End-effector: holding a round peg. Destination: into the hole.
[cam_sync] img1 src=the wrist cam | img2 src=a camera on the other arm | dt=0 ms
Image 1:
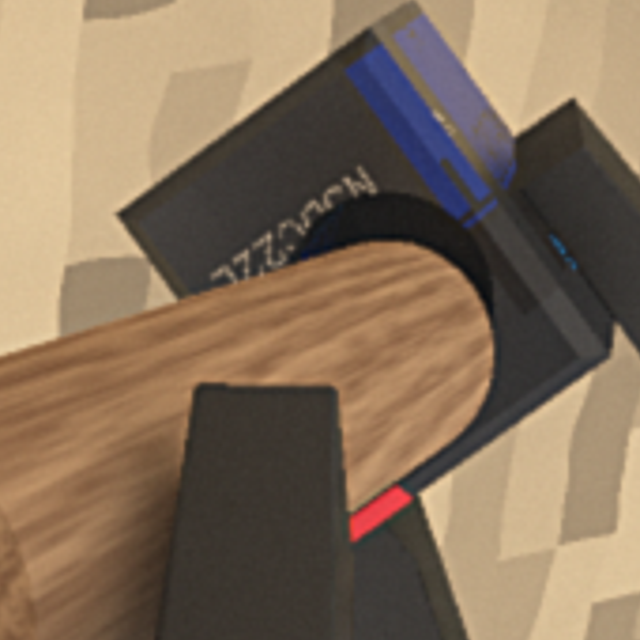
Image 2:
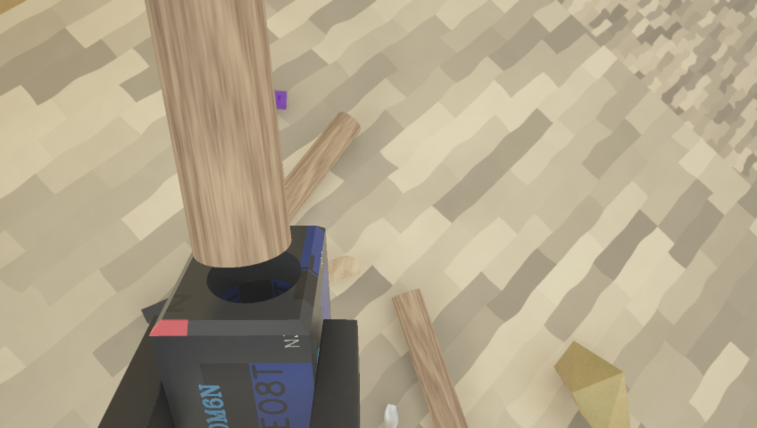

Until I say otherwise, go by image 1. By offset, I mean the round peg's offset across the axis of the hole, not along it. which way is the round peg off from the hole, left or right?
right
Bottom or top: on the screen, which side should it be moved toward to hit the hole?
top
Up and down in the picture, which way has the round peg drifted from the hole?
Down
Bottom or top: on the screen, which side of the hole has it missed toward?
bottom
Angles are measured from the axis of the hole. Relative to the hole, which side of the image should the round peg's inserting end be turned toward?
Left
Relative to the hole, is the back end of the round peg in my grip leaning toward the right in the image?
No
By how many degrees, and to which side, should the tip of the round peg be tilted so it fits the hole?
7° to the left
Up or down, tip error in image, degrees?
Down 6°
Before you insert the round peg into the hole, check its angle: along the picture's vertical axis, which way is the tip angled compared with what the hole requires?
Down
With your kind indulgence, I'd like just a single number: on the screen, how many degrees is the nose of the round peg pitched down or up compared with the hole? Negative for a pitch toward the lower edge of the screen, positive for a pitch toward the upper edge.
-6°
